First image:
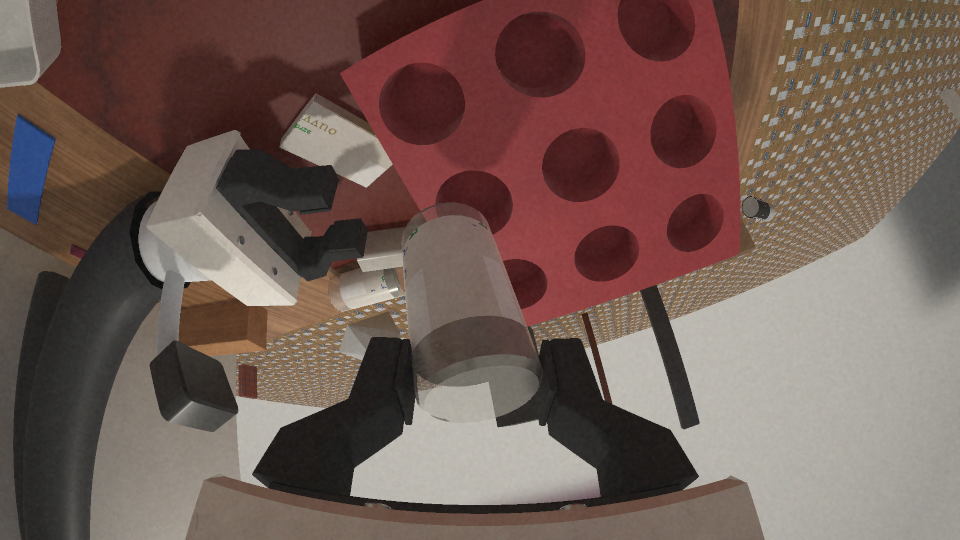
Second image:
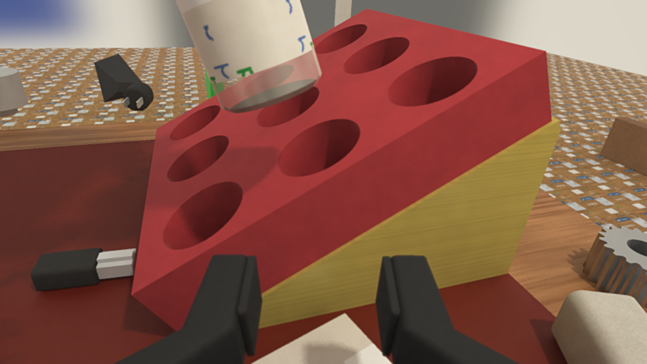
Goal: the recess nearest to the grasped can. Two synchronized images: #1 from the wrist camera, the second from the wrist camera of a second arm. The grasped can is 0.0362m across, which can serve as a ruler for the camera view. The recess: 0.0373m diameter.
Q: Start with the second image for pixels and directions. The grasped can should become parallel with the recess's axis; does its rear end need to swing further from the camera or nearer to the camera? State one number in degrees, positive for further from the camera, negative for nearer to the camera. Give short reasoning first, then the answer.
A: If it were straight, the grasped can would be seen about 71° from end-on
It's seen about 80° from end-on
Its rear end leans 80 - 71 = 9° further from the camera, so its leading end points nearer to the camera
=> -9

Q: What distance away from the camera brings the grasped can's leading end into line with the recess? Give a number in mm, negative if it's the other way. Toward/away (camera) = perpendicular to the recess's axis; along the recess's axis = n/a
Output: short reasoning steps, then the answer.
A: The second image: leading end at (273, 95), recess at (317, 145)
The first image: leading end at (445, 237), recess at (473, 206)
Let g be the gap along the axis, d the offset away from the second image's camera, and s the offset to the right in the second image
s ≈ -5.4 mm
In the second image it looks 22.6 mm out along the axis: 0.87 g + 0.49 d + 0.01 s = 22.6
In the first image it looks -10.6 mm across the axis (right is positive): 0.91 d + 0.41 s = -10.6
Solving: g = 31.2 mm, d = -9.2 mm
=> 9.2

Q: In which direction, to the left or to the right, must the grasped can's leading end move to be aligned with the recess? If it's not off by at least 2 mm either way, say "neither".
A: Right

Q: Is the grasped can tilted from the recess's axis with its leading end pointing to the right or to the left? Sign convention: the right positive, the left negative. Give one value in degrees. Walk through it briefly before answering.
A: Leading end at (273, 95)
30 mm back along its center line: (240, 3)
If it were straight, that would be at (226, 10)
The difference has a component of 15.5 px to the right
At about 3.25 px/mm, that's 15.5 / 3.25 = 4.8 mm
Its rear end leans asin(4.8 / 30) = 9° that way, so its leading end points to the left
=> -9
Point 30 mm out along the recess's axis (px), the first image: (471, 240)
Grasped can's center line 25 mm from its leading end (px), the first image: (455, 280)
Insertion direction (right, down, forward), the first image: [0.01, -0.61, 0.79]
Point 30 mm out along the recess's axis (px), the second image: (284, 82)
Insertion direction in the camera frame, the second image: [0.40, 0.72, 0.56]
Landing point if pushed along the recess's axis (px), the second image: (311, 162)
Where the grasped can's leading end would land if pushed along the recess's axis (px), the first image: (451, 202)
